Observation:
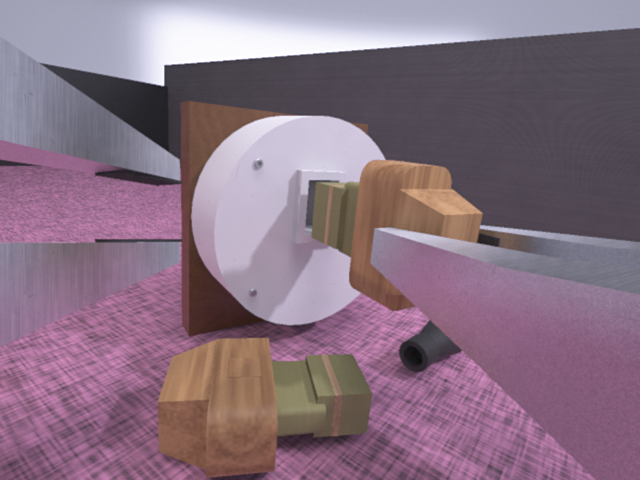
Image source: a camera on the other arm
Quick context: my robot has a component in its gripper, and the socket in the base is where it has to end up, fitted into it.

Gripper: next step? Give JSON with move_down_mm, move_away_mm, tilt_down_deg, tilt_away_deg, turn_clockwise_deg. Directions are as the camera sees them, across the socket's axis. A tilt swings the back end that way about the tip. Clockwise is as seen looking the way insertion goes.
{"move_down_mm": 0.0, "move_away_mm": 0.1, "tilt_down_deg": 0, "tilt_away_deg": 0, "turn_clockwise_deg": 0}

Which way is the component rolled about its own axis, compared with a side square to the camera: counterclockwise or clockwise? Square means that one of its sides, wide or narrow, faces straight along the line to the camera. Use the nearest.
Counterclockwise
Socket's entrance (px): [322, 207]
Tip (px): [328, 209]
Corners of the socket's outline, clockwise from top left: [308, 179], [339, 180], [334, 232], [304, 235]
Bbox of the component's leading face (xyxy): [311, 183, 344, 235]
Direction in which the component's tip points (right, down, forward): [-0.55, -0.26, 0.79]
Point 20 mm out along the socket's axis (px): [346, 215]
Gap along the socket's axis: 5.3 mm
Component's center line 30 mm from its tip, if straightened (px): [368, 223]
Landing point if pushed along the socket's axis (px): [321, 207]
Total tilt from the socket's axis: 0°
